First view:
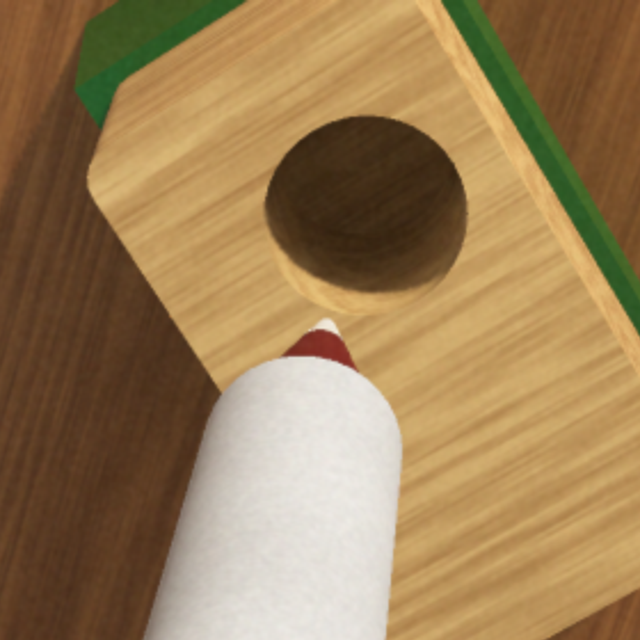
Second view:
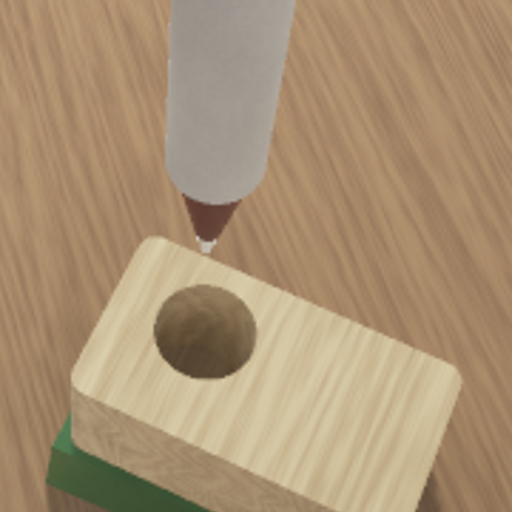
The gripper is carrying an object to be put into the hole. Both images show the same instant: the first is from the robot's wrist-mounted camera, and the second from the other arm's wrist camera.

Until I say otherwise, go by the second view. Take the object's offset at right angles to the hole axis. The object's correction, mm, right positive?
3 mm

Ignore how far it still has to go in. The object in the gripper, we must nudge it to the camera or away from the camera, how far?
Away from the camera, 2 mm.

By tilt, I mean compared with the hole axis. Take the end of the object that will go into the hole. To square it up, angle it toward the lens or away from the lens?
Toward the lens

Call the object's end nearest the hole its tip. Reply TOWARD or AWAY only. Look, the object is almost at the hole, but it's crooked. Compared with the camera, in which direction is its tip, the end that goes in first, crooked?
AWAY

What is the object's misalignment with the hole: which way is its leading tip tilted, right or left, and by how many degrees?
Right, 2 degrees
